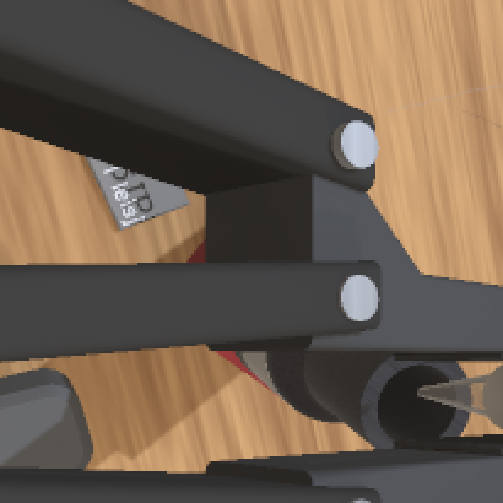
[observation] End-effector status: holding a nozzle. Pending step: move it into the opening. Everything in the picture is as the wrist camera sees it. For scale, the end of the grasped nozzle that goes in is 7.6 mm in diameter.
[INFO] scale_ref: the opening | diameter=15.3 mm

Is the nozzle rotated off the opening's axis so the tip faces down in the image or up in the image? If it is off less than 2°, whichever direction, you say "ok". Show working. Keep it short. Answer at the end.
Tip at [421, 392]
30 mm back along its center line: [495, 395]
If it were straight, that would be at [494, 437]
The difference has a component of 40.1 px up in the image
At about 6.43 px/mm, that's 40.1 / 6.43 = 6.2 mm
Its back end leans asin(6.2 / 30) = 12° that way, so its tip points down in the image
Answer: down

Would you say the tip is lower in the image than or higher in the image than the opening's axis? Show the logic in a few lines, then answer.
Tip at [421, 392], opening at [417, 405]
Gap along the axis ≈ 9.4 mm
Pushed straight in, it lands at [402, 380]
Its miss has a component of 27.7 px up in the image
Scale that way ≈ 5.36 px/mm
Offset = 27.7 / 5.36 = 5.2 mm
Answer: higher

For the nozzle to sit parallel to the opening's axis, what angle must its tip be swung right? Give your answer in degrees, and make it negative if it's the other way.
1
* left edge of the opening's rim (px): [377, 411]
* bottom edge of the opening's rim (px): [419, 446]
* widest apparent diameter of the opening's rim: 85 px
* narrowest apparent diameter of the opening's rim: 76 px
